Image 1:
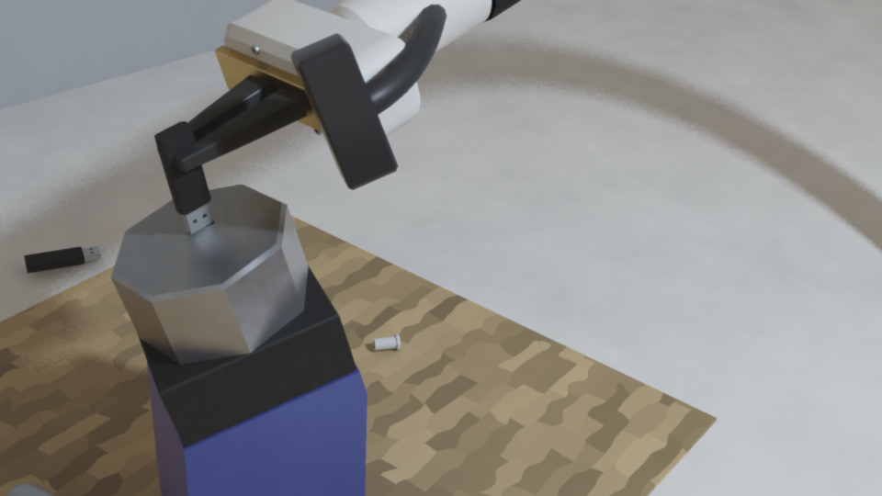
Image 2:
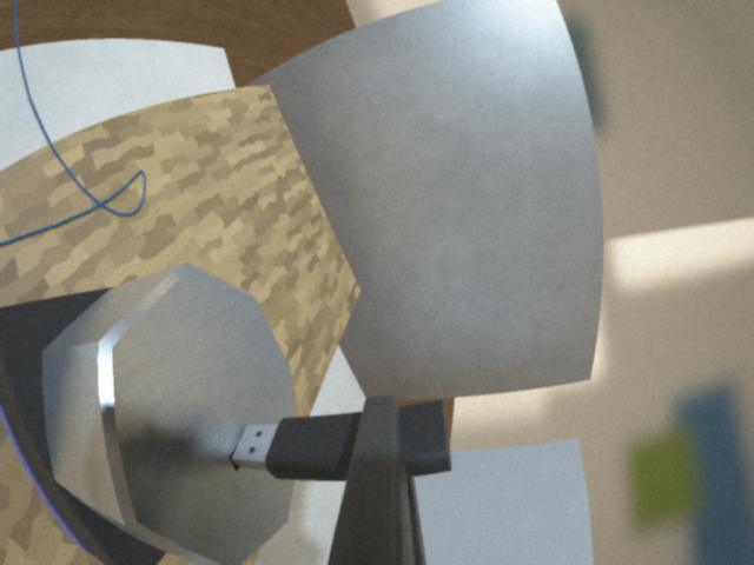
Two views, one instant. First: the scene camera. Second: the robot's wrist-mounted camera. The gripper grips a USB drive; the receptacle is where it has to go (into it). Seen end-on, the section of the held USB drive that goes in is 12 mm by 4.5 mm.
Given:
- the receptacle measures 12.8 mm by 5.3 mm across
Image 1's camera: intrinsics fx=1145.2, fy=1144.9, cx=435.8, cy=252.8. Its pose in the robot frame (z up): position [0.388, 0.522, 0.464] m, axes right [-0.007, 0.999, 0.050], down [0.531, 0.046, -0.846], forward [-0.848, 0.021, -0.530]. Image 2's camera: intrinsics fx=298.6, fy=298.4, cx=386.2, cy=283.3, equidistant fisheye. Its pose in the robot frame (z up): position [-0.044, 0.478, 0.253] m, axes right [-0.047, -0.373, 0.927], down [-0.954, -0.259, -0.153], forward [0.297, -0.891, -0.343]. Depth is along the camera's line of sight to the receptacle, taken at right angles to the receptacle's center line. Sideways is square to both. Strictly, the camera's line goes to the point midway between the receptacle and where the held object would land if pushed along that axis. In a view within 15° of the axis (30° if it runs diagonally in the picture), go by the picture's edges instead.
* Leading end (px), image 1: [199, 226]
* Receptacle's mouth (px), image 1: [200, 225]
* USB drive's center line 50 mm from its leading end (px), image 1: [173, 135]
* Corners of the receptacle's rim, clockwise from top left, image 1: [185, 228], [211, 217], [214, 223], [188, 233]
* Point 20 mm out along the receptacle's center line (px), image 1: [186, 190]
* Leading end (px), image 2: [243, 446]
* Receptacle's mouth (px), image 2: [243, 450]
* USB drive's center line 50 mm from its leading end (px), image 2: [436, 435]
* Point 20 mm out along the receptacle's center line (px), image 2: [310, 452]
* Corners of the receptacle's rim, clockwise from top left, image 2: [250, 431], [256, 446], [236, 472], [228, 456]
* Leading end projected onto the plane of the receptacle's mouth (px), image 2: [241, 446]
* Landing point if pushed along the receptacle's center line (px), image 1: [200, 227]
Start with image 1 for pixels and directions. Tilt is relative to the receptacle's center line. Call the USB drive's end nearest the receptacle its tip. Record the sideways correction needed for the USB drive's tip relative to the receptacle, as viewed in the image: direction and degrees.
Right, 5°
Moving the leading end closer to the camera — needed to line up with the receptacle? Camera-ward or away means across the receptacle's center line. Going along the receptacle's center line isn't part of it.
No
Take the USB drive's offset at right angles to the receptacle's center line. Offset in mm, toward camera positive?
1 mm
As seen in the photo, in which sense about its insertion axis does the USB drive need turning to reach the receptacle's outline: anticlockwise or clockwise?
clockwise
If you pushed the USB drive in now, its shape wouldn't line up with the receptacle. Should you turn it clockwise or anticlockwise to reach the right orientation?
Turn it clockwise.
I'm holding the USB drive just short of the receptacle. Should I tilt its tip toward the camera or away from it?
Toward the camera.
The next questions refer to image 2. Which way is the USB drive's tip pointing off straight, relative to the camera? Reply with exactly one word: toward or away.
away
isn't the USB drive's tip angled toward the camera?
no
